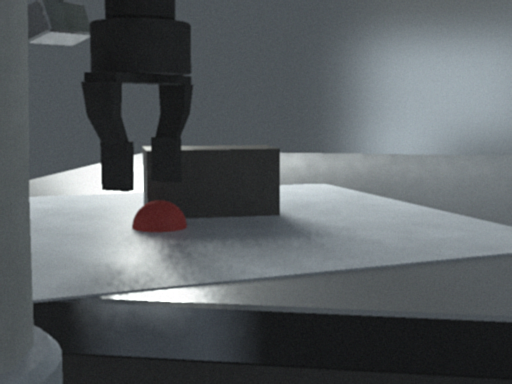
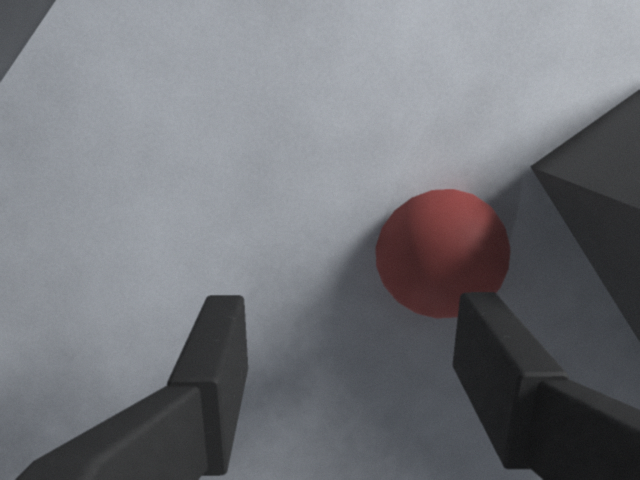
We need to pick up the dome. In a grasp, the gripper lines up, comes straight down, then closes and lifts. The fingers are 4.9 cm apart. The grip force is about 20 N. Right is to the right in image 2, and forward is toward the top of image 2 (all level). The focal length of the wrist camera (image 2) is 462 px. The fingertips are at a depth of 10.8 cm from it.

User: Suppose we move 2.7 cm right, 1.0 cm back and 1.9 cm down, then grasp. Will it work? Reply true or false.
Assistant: false
